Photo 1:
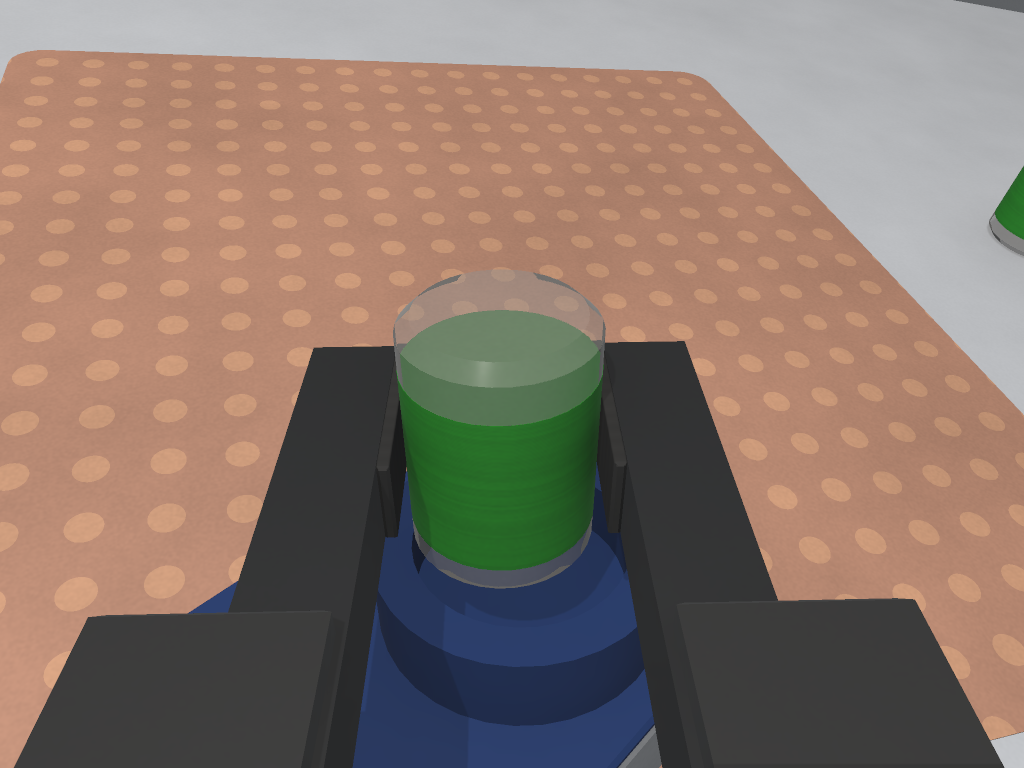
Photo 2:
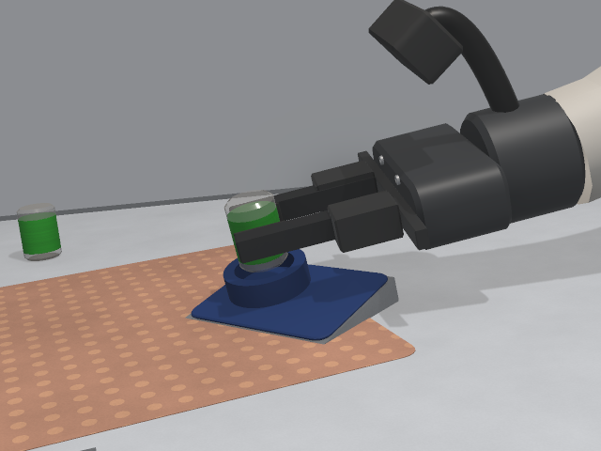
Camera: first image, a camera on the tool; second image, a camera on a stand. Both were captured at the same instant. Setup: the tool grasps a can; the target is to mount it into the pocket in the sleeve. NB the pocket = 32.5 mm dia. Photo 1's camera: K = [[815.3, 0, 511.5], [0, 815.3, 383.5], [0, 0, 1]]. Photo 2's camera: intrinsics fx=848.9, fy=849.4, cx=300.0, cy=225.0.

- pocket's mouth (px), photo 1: [521, 537]
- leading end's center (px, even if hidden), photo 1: [503, 528]
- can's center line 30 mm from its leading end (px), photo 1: [500, 358]
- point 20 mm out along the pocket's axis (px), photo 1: [521, 433]
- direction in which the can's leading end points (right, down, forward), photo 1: [0.01, 0.81, 0.58]
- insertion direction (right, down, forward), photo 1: [0.01, 0.81, 0.58]
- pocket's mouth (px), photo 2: [264, 265]
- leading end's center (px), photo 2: [264, 262]
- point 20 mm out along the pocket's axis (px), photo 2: [255, 230]
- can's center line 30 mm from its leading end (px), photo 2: [251, 210]
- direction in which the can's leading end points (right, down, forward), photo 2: [0.21, 0.90, 0.38]
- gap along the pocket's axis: 2.6 mm
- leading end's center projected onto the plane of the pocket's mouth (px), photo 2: [265, 266]
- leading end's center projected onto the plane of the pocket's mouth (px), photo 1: [503, 540]
